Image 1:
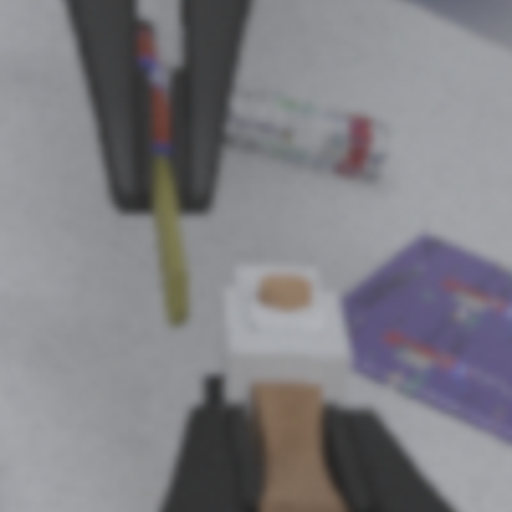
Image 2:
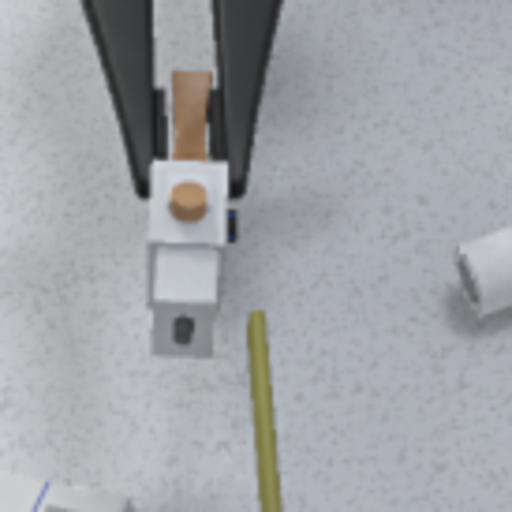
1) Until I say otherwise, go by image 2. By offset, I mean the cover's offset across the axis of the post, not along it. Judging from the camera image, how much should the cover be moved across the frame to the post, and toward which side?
10.4 mm toward the right
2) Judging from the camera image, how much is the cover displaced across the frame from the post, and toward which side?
10.4 mm toward the left
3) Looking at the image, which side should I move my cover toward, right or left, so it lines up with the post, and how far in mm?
Right, 10.4 mm
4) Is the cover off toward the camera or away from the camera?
away from the camera
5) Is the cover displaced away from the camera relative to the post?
Yes
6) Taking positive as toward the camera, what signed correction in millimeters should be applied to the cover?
+1.3 mm
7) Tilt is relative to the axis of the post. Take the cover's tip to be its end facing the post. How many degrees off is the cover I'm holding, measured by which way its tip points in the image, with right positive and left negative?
-3.1°
